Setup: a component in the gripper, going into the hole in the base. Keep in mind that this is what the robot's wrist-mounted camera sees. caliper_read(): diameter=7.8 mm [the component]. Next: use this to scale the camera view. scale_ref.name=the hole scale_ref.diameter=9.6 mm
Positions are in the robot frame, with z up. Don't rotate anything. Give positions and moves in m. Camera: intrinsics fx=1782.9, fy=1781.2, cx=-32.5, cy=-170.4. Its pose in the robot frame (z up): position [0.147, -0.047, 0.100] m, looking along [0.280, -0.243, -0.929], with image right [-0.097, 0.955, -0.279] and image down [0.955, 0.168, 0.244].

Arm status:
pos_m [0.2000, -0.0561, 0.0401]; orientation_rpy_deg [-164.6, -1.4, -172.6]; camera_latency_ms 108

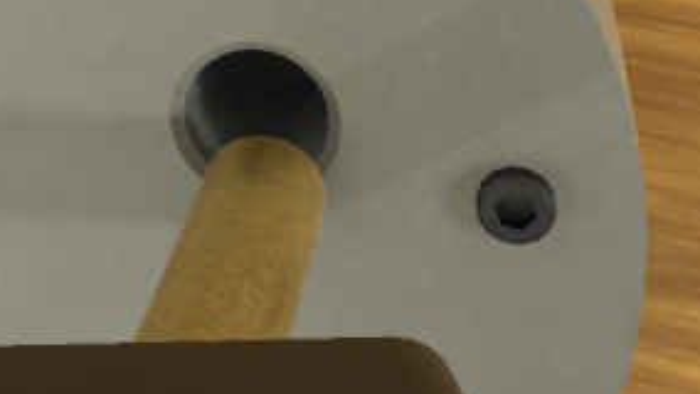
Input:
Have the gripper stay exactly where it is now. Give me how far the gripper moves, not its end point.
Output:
[0.0000, 0.0000, 0.0000]
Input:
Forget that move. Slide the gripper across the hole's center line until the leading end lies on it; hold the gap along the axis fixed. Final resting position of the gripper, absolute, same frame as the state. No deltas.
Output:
[0.1965, -0.0576, 0.0401]
